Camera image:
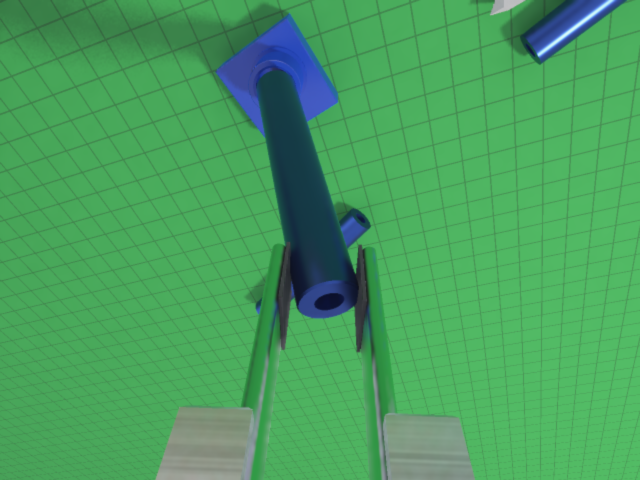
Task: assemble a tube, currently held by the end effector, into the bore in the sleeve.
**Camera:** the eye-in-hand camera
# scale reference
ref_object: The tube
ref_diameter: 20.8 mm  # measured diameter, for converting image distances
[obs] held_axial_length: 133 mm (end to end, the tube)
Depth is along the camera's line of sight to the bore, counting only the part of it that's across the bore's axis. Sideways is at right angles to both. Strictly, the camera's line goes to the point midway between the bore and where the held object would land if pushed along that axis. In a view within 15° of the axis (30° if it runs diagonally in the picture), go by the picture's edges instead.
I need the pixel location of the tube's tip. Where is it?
(276, 89)
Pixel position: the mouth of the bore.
(274, 88)
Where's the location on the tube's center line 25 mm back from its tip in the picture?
(282, 115)
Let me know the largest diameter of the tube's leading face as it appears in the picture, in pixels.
39
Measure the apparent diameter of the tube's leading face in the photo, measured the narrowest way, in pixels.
37
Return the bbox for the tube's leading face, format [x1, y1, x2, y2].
[256, 70, 295, 107]
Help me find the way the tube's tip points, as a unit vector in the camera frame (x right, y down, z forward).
[-0.19, -0.74, 0.65]
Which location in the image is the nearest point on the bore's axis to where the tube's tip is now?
(272, 94)
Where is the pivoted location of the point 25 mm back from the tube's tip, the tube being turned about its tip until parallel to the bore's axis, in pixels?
(270, 105)
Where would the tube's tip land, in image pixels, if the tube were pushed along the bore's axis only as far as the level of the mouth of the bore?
(278, 83)
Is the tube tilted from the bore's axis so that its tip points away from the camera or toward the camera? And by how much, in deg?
6° toward
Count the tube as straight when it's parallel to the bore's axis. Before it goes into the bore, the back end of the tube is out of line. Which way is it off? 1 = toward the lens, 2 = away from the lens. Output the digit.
2
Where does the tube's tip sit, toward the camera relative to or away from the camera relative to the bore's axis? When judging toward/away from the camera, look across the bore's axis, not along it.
Toward
